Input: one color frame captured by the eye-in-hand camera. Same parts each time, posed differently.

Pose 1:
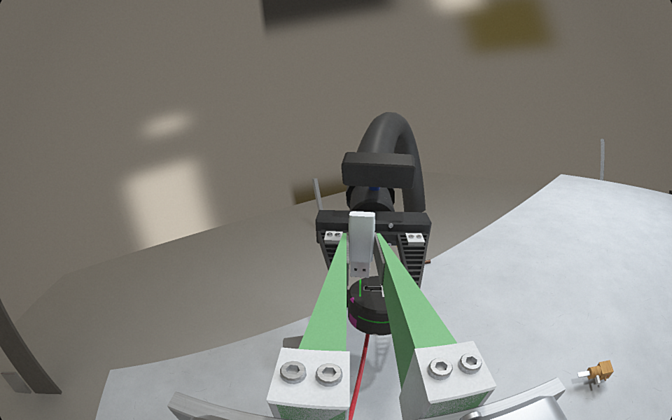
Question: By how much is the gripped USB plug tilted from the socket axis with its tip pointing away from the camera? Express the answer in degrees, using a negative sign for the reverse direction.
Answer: 0

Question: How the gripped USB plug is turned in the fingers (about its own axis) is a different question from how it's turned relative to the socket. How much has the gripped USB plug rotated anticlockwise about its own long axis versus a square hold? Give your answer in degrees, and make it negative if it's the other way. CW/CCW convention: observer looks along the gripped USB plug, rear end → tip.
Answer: -8

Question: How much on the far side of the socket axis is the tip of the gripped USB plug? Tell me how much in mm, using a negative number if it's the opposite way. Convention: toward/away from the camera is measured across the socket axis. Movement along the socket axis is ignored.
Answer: -9.7
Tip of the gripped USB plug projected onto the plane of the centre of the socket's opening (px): x=358, y=295

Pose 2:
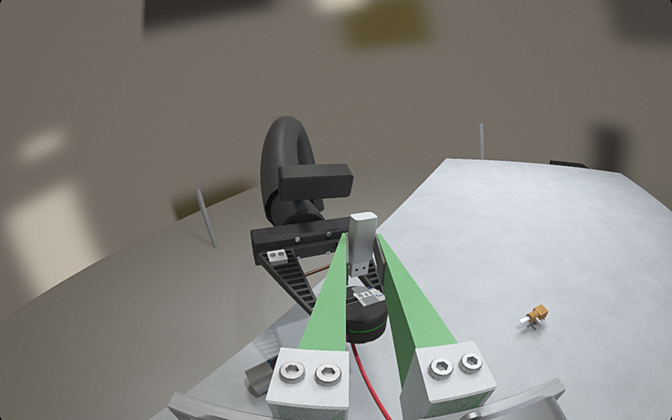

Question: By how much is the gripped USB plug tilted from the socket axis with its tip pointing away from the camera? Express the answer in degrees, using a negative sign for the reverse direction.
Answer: +6

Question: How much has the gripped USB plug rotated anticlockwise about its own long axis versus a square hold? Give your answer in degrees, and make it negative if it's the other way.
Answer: +26

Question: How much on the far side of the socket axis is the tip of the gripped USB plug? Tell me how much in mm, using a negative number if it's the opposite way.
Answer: -6.2
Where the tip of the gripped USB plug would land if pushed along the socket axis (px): x=356, y=306

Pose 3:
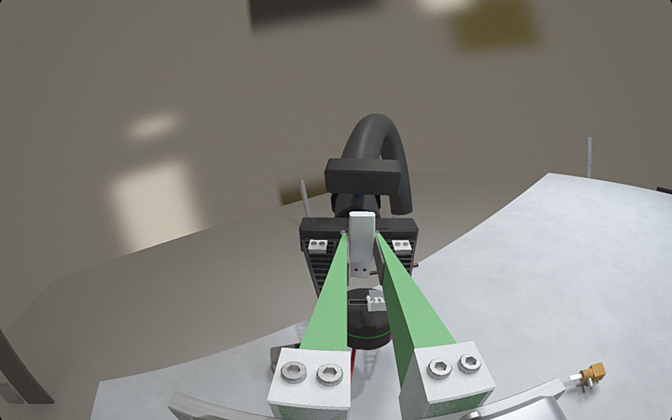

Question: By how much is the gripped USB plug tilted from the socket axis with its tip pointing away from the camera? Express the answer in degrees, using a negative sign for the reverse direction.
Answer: 0

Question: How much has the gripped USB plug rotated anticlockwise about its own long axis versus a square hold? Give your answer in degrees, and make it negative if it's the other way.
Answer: 0

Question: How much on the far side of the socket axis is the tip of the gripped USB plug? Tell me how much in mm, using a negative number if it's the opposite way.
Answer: 0.0
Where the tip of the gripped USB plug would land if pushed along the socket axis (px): x=358, y=302

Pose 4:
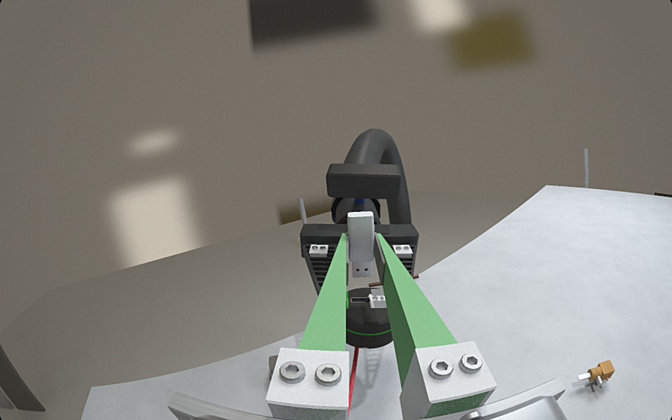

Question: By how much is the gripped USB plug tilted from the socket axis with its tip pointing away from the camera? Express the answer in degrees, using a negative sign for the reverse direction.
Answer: +5

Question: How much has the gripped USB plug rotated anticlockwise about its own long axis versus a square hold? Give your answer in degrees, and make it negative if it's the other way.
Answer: 0

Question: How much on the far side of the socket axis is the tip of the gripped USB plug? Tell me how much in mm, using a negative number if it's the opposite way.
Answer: +0.1
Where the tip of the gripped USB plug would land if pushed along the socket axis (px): x=360, y=300

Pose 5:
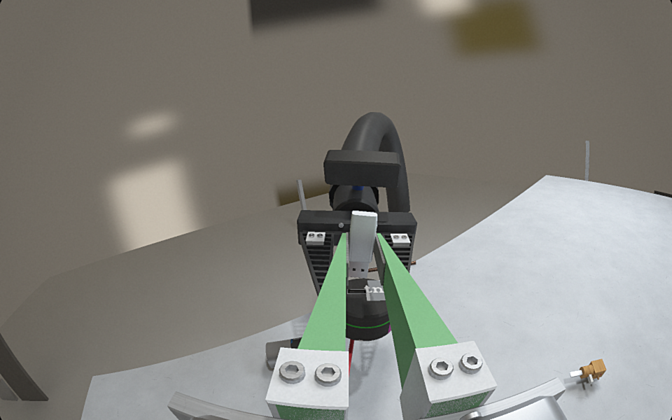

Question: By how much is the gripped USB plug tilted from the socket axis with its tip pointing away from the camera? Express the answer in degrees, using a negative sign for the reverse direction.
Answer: -2

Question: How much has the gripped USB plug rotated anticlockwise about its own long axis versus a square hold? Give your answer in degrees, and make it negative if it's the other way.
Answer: -2

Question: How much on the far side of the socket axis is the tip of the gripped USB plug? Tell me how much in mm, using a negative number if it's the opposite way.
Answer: -1.6
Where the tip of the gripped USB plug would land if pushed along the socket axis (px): x=356, y=293

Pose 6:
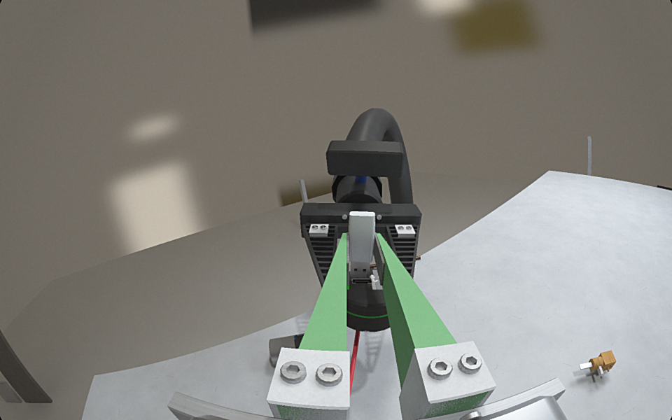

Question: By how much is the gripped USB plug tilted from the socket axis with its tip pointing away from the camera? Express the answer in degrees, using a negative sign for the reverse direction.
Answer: -1

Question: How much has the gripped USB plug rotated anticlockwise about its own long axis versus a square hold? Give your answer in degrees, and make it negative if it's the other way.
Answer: -6

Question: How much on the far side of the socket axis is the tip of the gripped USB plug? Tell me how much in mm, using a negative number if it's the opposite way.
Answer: -0.4
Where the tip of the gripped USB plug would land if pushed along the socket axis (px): x=359, y=281

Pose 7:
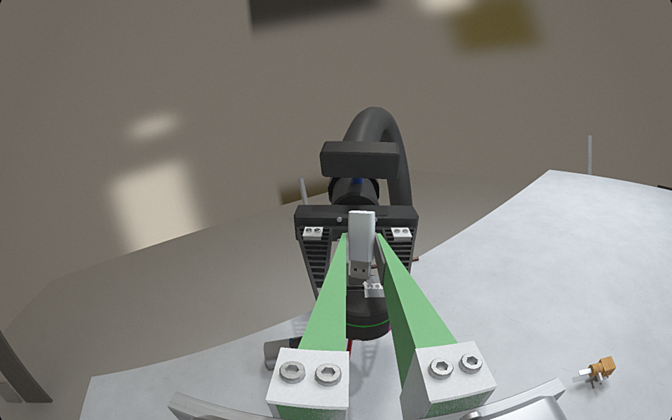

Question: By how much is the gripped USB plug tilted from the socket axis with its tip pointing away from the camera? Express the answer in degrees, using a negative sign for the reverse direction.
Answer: -9

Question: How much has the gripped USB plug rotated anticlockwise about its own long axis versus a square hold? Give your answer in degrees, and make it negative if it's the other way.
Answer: -22

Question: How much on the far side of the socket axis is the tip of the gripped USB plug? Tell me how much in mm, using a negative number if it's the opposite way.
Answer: +3.3
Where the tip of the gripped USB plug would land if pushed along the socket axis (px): x=360, y=285
